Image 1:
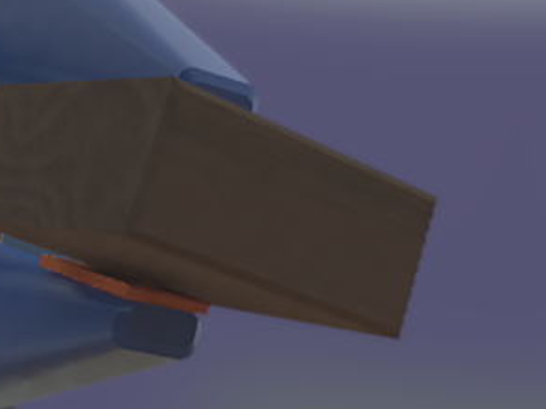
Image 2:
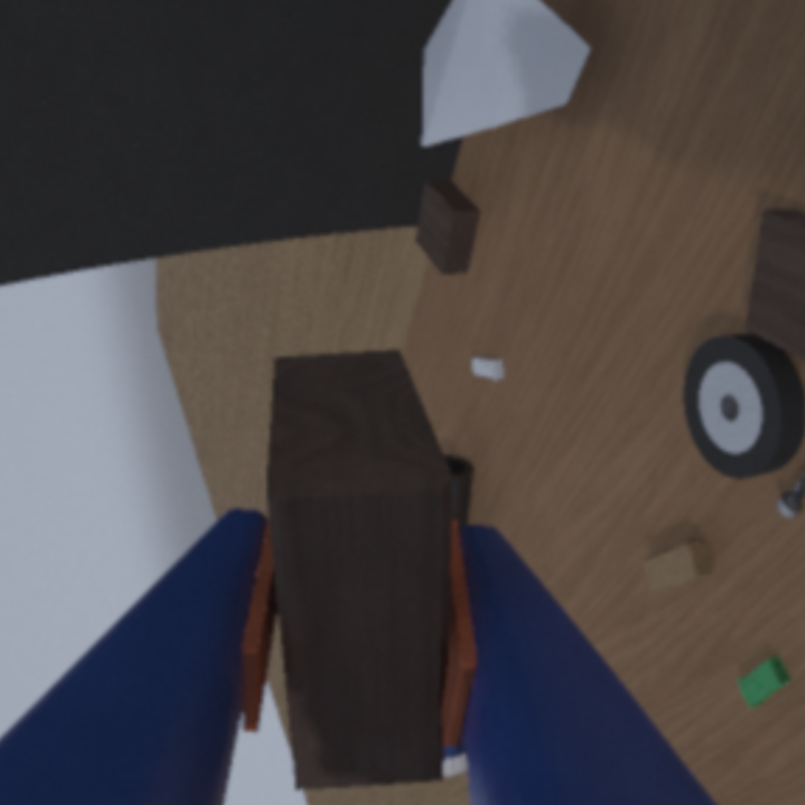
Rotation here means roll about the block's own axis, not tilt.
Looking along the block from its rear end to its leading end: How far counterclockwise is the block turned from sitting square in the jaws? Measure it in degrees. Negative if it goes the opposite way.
+6
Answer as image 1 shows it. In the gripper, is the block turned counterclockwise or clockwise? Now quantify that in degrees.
clockwise, 6°
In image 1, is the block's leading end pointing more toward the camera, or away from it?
toward
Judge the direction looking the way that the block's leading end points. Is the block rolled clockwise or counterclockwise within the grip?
counterclockwise
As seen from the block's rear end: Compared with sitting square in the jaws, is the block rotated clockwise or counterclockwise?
counterclockwise
